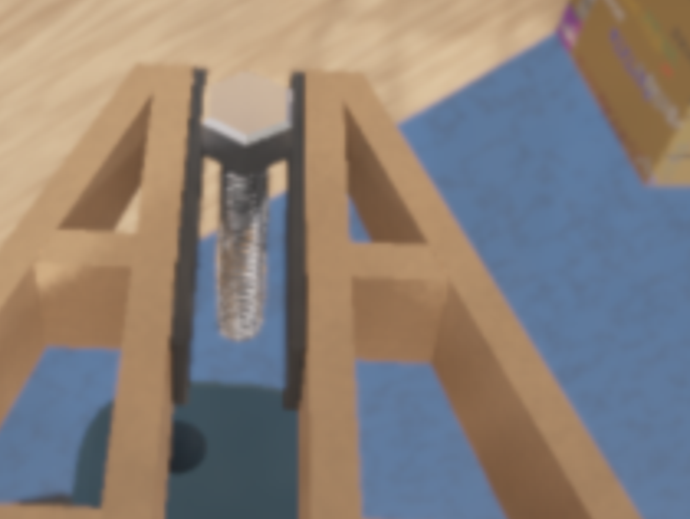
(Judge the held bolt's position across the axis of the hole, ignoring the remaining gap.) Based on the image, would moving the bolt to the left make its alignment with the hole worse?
No
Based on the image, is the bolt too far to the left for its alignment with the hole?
No
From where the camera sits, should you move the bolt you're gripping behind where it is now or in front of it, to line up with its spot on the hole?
In front
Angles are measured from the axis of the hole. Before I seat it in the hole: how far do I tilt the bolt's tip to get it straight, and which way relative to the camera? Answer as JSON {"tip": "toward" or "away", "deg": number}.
{"tip": "toward", "deg": 2}
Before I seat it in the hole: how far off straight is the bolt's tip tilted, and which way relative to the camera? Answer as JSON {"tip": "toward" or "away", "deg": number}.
{"tip": "away", "deg": 2}
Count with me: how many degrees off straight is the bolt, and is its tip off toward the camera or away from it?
2 degrees, away from the camera.
